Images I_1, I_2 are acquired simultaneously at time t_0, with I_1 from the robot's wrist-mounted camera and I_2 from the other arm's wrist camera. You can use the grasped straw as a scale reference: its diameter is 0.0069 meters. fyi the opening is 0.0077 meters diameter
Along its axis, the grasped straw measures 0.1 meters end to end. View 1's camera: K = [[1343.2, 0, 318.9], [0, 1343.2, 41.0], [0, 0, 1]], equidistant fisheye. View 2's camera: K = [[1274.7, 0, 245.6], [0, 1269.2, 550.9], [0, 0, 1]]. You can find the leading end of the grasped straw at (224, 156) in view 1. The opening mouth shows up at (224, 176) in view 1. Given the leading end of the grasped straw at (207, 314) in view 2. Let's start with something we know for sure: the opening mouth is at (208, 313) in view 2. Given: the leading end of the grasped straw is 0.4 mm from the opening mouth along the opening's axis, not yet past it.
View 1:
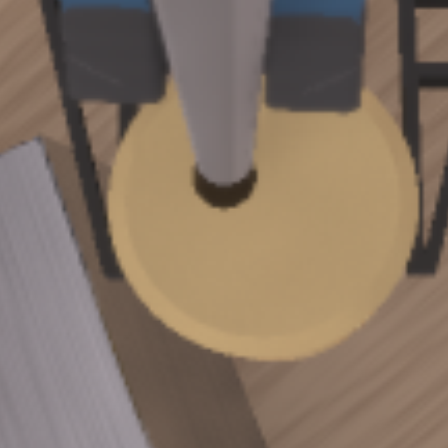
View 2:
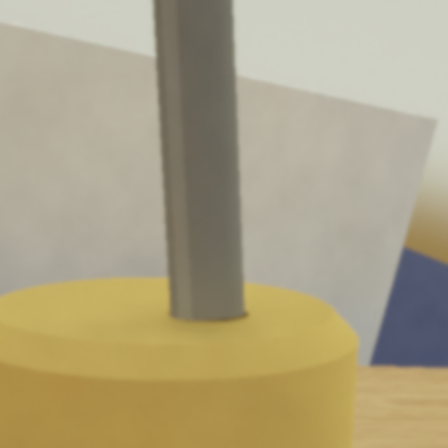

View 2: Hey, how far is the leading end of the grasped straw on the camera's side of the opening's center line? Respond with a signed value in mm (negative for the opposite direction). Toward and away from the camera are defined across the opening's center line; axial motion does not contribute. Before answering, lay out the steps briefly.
Leading end at (207, 314), opening at (208, 313)
Gap along the axis ≈ 0.4 mm
Pushed straight in, it lands at (207, 318)
Its miss has a component of 5.1 px toward the camera
Scale that way ≈ 2.17 px/mm
Offset = 5.1 / 2.17 = 2.4 mm
Final answer: 2.4
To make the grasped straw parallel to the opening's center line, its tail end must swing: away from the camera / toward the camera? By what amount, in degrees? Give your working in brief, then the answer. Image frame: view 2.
If it were straight, the grasped straw would be seen about 79° from end-on
It's seen about 81° from end-on
Its tail end leans 81 - 79 = 2° away from the camera, so its leading end points toward the camera
Final answer: toward, 2°
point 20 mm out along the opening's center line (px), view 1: (211, 148)
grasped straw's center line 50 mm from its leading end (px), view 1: (219, 86)
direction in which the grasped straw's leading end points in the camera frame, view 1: [-0.06, 0.20, 0.98]
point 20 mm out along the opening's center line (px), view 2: (211, 85)
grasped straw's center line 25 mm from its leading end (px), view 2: (193, 18)
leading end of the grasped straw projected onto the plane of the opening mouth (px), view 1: (224, 156)
